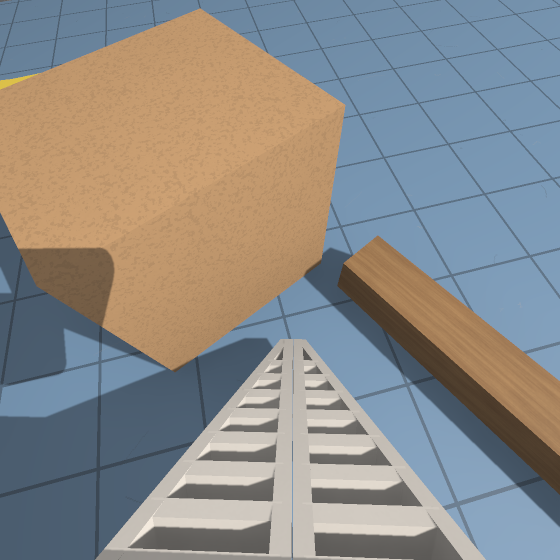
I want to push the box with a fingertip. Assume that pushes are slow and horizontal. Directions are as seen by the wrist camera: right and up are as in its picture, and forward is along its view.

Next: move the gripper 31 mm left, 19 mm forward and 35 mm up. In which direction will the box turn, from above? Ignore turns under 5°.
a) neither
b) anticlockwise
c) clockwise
a
